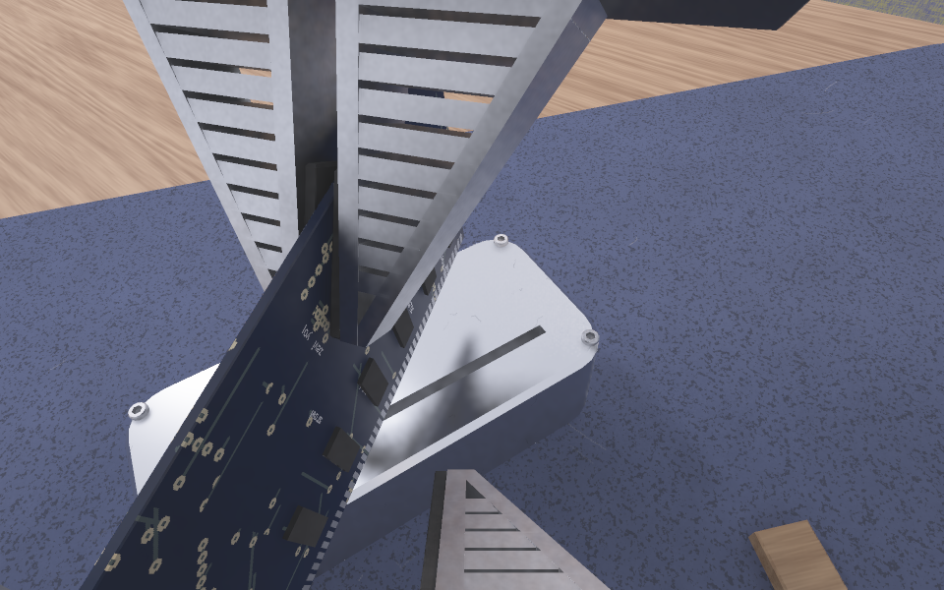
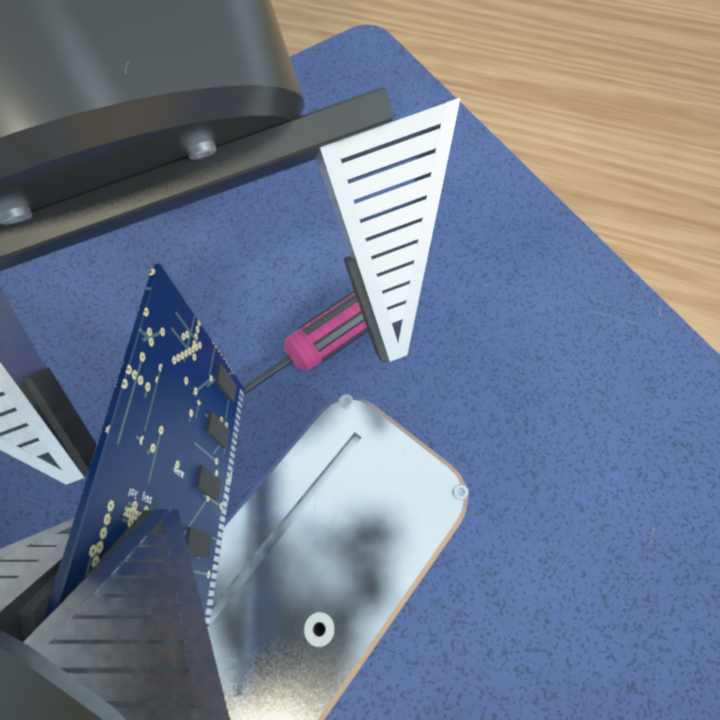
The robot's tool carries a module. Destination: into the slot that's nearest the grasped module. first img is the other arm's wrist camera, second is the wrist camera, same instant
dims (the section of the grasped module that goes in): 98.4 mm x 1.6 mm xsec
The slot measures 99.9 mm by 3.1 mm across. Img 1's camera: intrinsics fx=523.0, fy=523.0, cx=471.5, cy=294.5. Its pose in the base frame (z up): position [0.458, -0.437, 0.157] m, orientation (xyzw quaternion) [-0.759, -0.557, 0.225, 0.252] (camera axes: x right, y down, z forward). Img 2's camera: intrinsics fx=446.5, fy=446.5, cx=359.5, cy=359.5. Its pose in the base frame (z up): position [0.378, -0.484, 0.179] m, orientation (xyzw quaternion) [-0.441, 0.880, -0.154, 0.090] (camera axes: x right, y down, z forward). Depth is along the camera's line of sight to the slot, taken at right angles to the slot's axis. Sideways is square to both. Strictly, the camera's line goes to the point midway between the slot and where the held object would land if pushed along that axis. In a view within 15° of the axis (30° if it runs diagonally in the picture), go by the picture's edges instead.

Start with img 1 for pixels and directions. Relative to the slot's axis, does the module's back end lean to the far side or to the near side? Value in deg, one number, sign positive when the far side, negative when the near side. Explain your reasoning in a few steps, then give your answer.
If it were straight, the module would be seen about 30° from end-on
It's seen about 22° from end-on
Its back end leans 30 - 22 = 8° to the near side, so its leading end points to the far side
So: -8

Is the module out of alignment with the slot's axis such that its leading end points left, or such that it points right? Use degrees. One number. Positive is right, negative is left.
5

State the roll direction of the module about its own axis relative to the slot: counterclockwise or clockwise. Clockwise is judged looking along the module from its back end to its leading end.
Counterclockwise

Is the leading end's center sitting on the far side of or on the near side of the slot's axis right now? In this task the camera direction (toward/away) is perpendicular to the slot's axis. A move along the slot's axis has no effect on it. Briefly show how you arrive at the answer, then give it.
Img 1: leading end at [387, 404], slot at [384, 414]
Img 2: leading end at [217, 554], slot at [252, 564]
Let g be the gap along the axis, d the offset away from img 1's camera, and s the offset to the right in img 1
s ≈ 1.6 mm
In img 1 it looks 1.8 mm out along the axis: 0.49 g + 0.87 d - 0.01 s = 1.8
In img 2 it looks 8.3 mm out along the axis: 0.25 g - 0.47 d + 0.85 s = 8.3
Solving: g = 15.4 mm, d = -6.6 mm
So: Near side

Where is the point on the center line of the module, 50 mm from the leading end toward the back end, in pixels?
[315, 295]

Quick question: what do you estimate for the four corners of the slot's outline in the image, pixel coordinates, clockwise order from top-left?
[192, 511], [536, 326], [542, 334], [195, 523]

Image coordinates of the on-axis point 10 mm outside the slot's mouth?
[376, 395]

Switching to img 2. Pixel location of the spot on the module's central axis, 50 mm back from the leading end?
[115, 522]

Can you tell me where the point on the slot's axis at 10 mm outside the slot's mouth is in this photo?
[243, 567]

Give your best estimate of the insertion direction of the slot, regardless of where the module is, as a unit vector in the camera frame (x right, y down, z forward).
[0.02, 0.35, 0.94]

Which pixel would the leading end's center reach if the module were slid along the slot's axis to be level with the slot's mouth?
[233, 551]

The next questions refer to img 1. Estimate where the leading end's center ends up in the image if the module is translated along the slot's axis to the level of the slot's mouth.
[398, 433]
